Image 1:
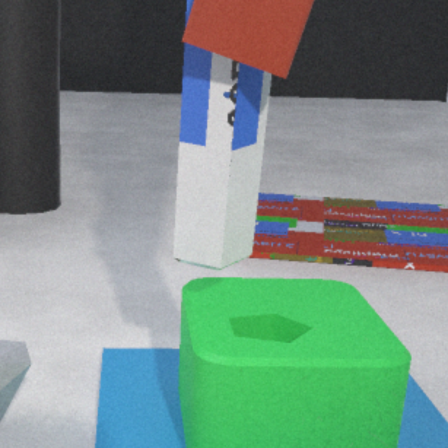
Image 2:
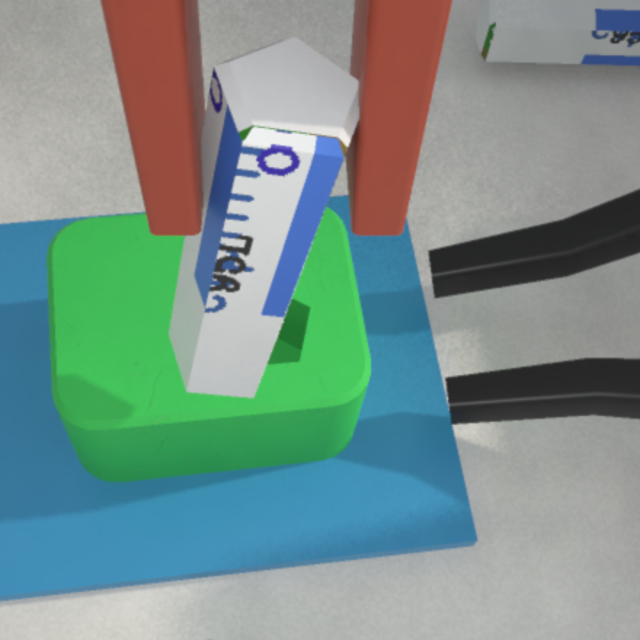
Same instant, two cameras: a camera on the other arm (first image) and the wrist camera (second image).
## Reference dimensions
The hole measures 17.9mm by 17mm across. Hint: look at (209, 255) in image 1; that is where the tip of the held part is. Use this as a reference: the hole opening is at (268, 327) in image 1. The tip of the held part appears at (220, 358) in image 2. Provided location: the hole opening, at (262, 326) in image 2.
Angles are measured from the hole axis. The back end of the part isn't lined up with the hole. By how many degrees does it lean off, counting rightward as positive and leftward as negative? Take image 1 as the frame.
+2°
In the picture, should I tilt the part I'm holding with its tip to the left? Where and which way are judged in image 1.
No
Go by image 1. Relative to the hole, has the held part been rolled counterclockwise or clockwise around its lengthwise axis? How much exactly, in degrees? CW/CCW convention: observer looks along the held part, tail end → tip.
8° clockwise
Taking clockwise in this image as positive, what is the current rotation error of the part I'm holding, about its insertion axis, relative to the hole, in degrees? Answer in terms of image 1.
+8°
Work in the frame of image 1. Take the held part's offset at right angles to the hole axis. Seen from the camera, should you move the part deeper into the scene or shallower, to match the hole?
Shallower
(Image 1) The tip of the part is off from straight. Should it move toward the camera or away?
toward
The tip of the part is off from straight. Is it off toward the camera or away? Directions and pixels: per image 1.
away
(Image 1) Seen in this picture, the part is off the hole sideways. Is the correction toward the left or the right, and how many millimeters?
Toward the right, 13 mm
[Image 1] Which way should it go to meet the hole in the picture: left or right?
Right
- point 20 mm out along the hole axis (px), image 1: (275, 230)
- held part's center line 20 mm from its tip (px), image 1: (216, 160)
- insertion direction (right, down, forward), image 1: [-0.04, 0.91, 0.41]
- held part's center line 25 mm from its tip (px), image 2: (246, 265)
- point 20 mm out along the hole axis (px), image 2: (265, 261)
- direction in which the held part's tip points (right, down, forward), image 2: [-0.19, 0.41, 0.89]
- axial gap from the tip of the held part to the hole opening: 13 mm
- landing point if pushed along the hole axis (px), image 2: (221, 392)
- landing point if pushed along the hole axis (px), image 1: (206, 313)
